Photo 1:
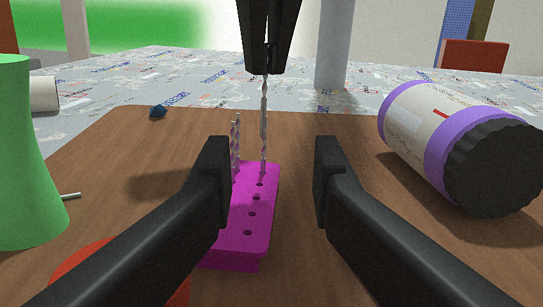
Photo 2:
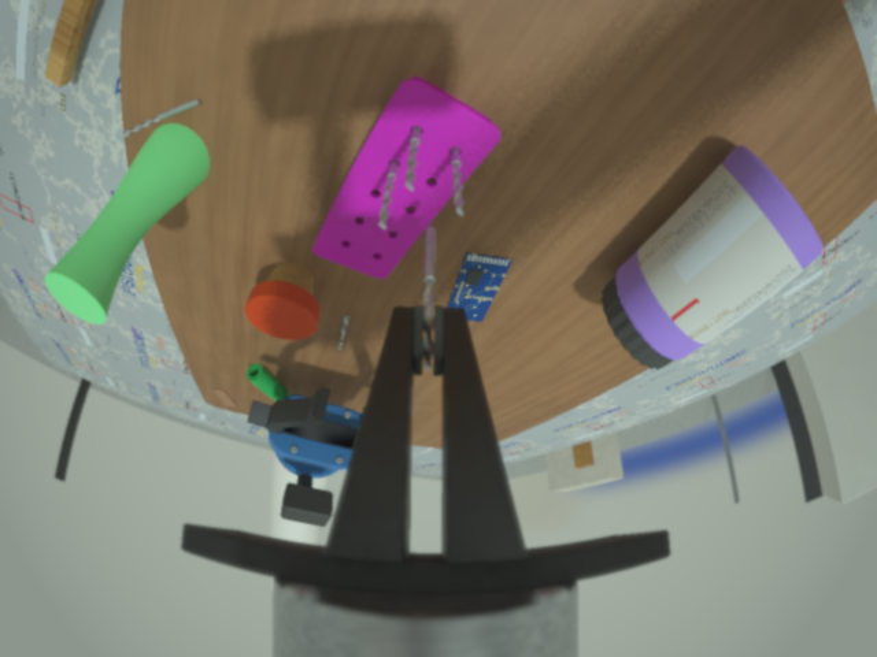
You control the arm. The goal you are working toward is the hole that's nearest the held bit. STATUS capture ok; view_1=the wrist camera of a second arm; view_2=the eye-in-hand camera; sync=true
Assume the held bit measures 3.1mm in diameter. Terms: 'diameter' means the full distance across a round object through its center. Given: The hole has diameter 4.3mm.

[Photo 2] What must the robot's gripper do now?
It's lined up and straight, so guide it straight in.
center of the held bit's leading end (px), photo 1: (262, 137)
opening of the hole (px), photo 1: (259, 184)
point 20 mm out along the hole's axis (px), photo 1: (261, 152)
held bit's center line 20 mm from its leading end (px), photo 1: (263, 101)
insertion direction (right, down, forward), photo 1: [-0.06, 0.92, 0.38]
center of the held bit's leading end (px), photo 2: (430, 229)
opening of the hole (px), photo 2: (431, 182)
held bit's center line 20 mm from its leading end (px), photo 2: (429, 275)
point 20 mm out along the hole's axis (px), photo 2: (430, 213)
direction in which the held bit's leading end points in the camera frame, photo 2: [0.00, -0.84, 0.55]
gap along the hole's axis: 29 mm
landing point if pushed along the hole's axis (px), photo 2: (432, 181)
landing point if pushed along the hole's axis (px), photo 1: (259, 184)
